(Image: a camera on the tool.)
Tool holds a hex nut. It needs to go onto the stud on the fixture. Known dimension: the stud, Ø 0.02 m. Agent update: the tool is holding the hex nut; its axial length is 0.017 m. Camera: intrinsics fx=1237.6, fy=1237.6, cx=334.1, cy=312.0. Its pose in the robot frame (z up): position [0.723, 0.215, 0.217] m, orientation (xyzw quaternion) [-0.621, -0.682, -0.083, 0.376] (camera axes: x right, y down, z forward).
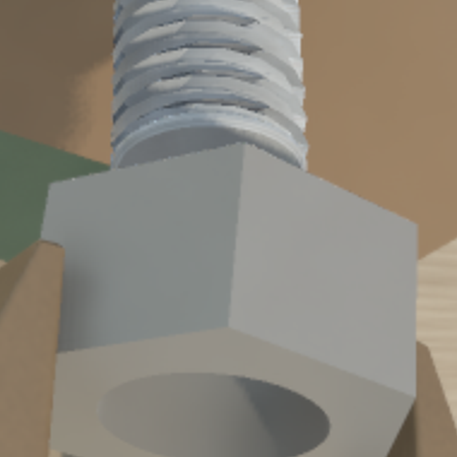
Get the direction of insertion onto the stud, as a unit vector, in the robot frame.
[-1.00, 0.00, 0.00]

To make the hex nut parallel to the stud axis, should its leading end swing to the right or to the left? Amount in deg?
Left, 6 deg

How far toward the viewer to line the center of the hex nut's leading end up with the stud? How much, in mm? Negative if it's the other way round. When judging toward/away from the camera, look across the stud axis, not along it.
-2.8

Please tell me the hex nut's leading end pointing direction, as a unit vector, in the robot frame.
[-0.99, 0.12, 0.01]

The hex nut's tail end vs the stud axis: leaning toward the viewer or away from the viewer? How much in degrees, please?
Toward, 3 deg

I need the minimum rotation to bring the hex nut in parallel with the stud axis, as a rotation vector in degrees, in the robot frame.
[0, 0, 7]

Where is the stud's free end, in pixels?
(209, 176)

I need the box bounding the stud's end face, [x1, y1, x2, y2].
[117, 125, 301, 219]

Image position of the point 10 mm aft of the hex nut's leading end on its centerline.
(220, 350)

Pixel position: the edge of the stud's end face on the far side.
(211, 220)

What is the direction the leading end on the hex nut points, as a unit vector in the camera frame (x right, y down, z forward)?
[0.04, -0.88, 0.47]

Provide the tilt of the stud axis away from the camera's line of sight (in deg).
59 deg

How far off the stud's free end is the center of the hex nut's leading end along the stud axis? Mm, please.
10.2 mm

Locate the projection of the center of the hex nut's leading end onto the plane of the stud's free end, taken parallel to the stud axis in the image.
(227, 161)

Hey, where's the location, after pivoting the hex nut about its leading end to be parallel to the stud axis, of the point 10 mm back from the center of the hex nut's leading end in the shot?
(231, 353)
